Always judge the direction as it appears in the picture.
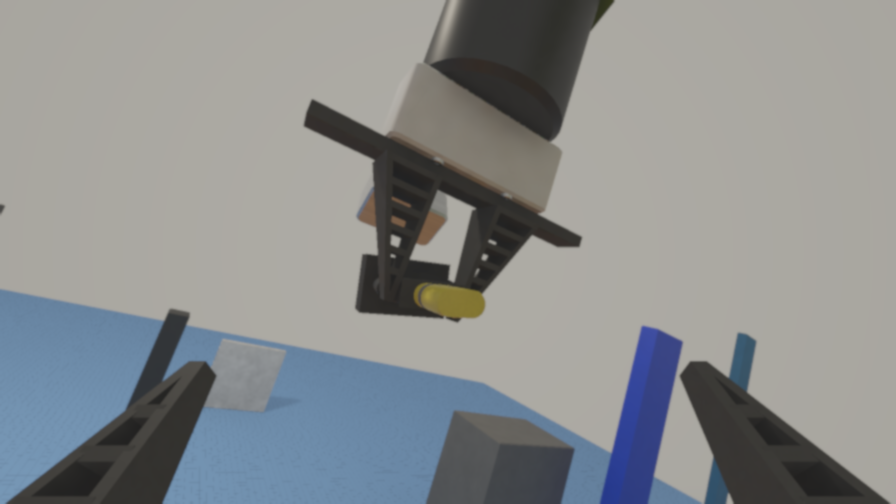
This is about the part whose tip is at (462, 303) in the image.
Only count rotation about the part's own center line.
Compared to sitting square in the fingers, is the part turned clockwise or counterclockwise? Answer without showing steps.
counterclockwise

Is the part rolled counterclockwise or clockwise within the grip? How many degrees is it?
12° counterclockwise
